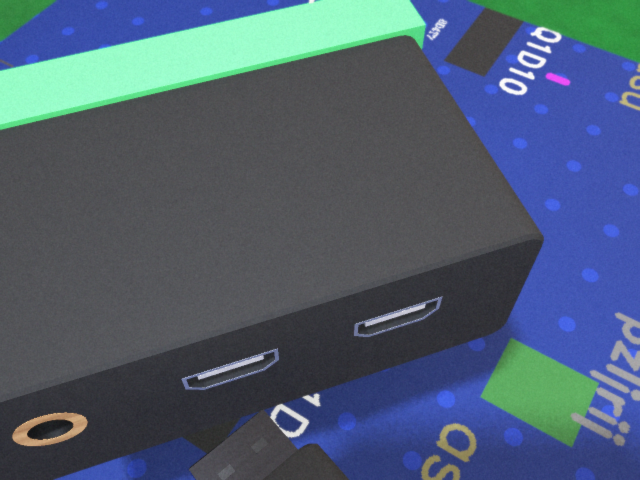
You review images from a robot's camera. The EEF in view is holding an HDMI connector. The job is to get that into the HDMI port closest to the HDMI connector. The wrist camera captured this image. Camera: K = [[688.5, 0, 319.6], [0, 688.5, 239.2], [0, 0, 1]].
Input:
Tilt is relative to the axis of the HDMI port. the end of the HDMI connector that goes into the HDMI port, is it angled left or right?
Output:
left

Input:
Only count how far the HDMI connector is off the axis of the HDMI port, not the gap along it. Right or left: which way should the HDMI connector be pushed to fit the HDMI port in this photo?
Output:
It should be pushed to the right.

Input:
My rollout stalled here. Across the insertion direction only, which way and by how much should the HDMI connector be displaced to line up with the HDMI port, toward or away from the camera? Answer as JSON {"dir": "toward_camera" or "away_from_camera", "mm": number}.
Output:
{"dir": "away_from_camera", "mm": 1}
